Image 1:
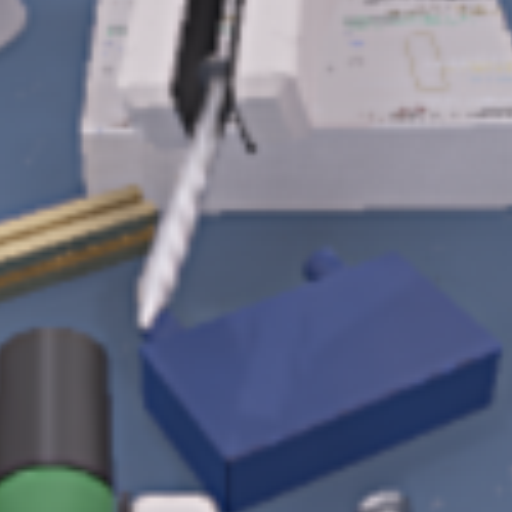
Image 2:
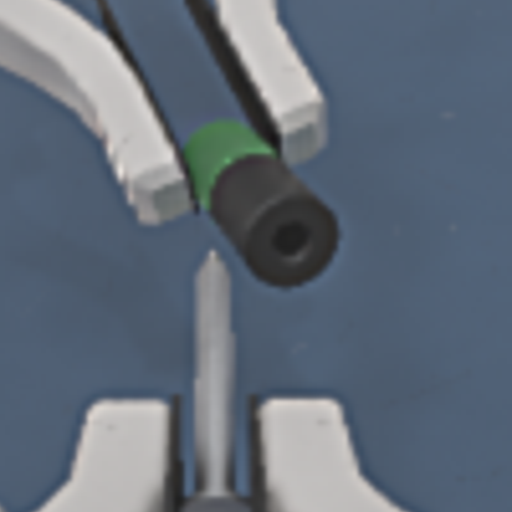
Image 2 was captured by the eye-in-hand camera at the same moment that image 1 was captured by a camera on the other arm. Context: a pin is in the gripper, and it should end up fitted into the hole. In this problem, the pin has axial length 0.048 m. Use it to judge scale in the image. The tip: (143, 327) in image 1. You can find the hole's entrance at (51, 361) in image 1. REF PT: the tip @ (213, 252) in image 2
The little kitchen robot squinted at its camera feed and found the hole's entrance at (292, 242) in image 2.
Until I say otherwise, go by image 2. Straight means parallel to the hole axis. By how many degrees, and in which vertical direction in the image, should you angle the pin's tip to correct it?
9° down
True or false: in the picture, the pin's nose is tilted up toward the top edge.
True
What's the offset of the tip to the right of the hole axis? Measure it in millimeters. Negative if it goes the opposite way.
-11
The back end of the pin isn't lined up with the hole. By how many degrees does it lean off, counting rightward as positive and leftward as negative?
-14°
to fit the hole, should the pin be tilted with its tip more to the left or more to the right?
left
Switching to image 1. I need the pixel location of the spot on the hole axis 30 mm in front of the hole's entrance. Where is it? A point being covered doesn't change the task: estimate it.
(51, 175)
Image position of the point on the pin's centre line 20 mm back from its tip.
(181, 213)
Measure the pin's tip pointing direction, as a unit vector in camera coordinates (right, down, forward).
[-0.28, 0.66, -0.70]
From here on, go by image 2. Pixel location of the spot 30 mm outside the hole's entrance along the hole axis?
(379, 343)
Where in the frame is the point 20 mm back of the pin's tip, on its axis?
(214, 347)
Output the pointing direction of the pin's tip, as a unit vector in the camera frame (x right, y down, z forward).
[-0.04, -0.45, 0.89]
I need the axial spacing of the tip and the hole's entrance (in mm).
2 mm
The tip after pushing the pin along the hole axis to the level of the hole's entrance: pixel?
(210, 247)
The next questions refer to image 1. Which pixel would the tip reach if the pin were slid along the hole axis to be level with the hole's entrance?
(144, 339)
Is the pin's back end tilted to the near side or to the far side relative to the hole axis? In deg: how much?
Far side, 5°
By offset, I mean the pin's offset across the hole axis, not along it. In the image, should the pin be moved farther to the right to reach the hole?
No
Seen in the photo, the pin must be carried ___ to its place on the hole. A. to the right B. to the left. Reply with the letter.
B
